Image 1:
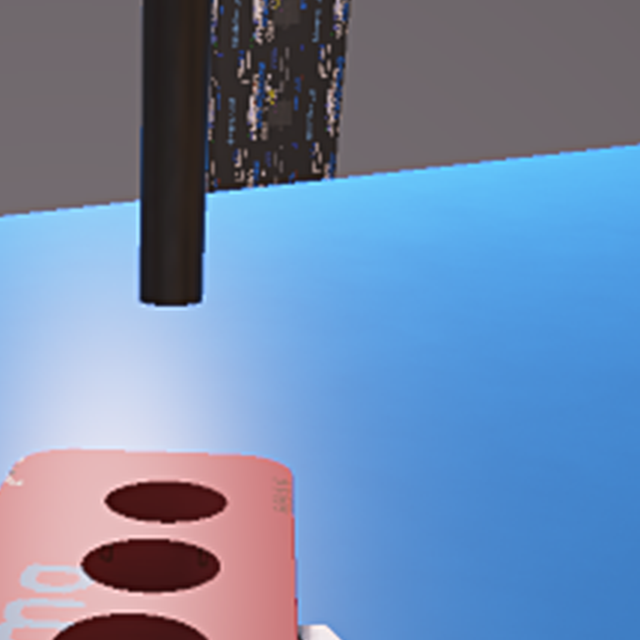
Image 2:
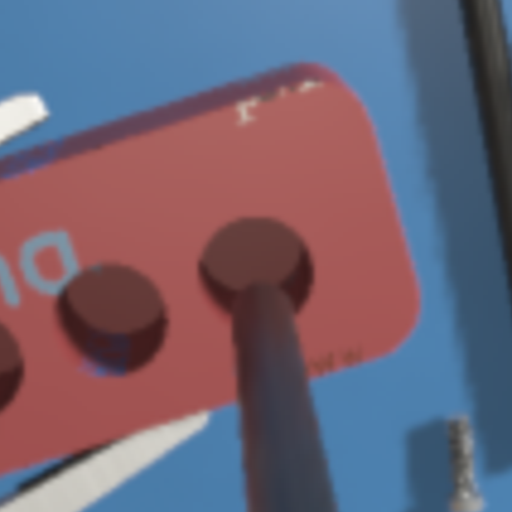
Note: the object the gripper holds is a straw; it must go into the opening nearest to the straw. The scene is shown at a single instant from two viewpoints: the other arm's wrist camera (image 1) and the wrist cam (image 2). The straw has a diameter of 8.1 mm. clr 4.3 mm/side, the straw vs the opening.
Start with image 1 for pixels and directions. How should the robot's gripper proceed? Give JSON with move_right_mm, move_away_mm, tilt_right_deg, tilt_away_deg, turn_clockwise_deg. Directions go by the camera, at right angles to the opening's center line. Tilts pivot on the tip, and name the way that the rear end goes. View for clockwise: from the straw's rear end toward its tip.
{"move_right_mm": 0.0, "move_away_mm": 0.0, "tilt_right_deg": 0, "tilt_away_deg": 0, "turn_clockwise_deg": 0}
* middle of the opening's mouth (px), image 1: (165, 501)
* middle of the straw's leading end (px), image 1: (170, 300)
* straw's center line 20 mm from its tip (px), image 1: (174, 128)
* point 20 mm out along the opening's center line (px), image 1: (169, 354)
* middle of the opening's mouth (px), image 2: (255, 274)
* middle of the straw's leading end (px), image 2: (261, 313)
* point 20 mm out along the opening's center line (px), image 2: (260, 302)
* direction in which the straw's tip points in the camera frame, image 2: [-0.03, -0.34, 0.94]
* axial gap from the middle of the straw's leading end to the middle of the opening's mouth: 26.8 mm
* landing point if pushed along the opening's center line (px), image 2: (255, 274)
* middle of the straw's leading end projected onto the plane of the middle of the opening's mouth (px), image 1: (165, 501)
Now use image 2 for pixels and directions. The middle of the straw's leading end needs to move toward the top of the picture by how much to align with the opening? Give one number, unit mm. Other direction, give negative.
0.0
